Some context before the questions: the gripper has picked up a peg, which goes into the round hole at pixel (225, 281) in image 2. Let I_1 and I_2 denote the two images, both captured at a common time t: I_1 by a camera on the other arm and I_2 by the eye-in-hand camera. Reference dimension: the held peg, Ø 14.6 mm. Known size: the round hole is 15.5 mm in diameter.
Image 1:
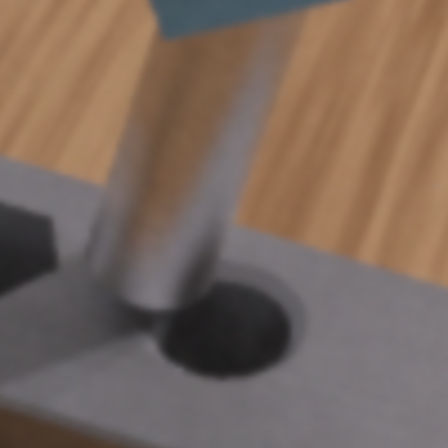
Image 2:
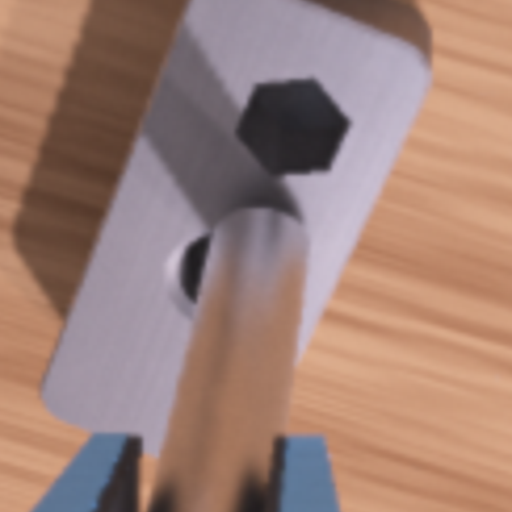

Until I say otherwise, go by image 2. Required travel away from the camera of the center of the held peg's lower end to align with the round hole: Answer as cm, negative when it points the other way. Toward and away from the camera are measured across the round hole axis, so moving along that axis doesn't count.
0.97
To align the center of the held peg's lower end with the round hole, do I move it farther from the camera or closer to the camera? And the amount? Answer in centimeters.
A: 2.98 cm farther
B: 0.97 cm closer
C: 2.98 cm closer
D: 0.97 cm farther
D
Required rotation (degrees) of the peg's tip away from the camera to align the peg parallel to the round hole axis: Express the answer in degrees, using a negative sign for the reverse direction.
12.3
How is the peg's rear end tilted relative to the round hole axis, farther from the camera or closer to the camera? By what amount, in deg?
farther, 12.3°
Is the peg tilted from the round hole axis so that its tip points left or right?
left
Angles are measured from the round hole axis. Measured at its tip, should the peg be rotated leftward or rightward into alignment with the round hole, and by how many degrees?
Rightward, 4.6°
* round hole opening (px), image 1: [222, 318]
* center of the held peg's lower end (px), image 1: [147, 267]
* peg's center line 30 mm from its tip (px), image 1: [218, 59]
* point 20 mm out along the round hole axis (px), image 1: [229, 179]
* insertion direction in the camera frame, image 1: [-0.05, 0.79, 0.61]
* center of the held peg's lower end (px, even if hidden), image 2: [262, 240]
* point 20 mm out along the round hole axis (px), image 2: [197, 362]
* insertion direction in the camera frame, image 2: [0.08, -0.32, 0.95]
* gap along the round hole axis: 0.16 cm
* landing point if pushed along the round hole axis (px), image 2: [263, 235]
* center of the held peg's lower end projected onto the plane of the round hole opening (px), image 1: [147, 278]
